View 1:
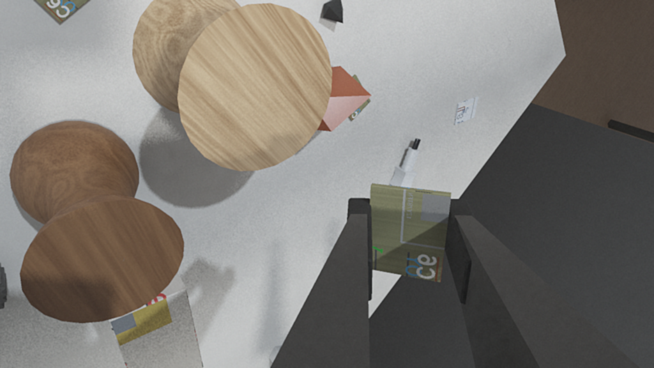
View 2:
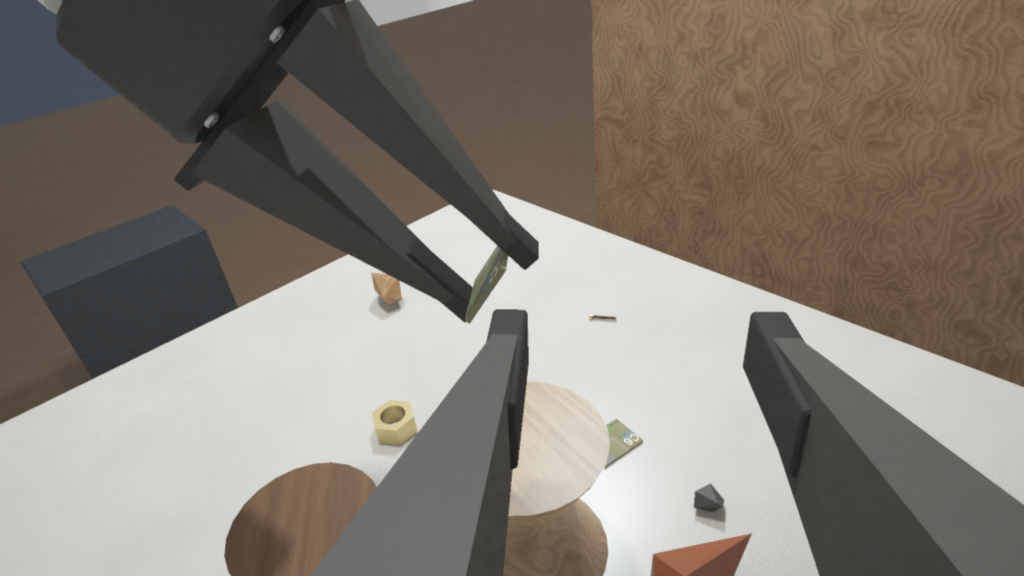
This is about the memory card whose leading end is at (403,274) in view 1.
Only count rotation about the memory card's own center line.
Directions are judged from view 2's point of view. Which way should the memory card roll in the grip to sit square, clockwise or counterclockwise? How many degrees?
13° clockwise

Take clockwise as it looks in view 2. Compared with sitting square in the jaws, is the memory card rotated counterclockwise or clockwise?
Counterclockwise

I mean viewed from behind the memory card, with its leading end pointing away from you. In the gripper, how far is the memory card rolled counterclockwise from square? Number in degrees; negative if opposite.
-13

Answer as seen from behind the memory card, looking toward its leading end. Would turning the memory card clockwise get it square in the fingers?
No
